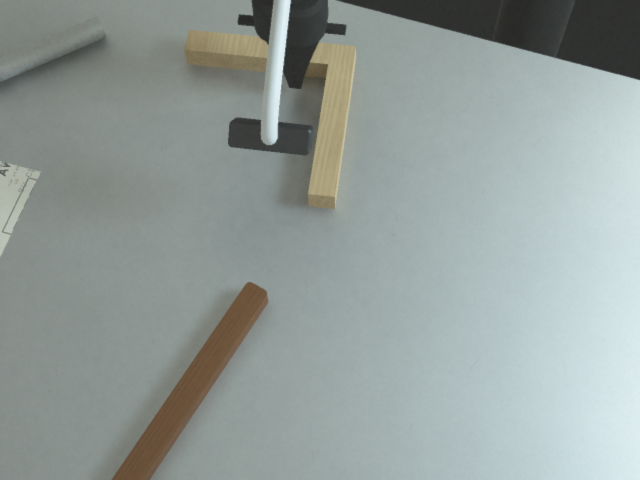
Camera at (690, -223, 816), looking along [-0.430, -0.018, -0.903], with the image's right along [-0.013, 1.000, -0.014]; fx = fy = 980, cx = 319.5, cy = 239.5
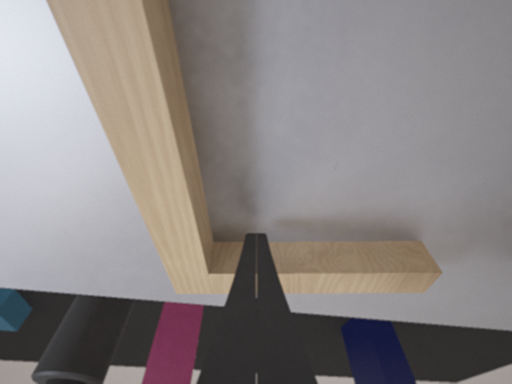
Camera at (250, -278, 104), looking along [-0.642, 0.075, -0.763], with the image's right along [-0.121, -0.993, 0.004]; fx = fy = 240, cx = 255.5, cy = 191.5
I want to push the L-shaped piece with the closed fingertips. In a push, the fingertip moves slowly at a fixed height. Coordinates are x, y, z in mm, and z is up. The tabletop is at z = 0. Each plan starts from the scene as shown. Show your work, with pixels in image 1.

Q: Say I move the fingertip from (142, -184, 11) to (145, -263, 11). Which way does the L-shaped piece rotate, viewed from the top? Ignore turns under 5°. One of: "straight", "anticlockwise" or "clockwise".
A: Center of mass: (298, 91)
Path: (378, 89) to (298, 91)
Looking along the push, its line passes 1 mm right of the center of mass.
That leaves almost no lever to turn it.
Answer: straight

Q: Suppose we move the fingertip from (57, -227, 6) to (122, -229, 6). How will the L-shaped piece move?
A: Center of mass: (298, 91)
Path: (335, 22) to (333, 75)
Looking along the push, its line passes 33 mm left of the center of mass.
Pushing on the left turns it clockwise.
Answer: It slides, and turns clockwise by about 10° (seen from above).
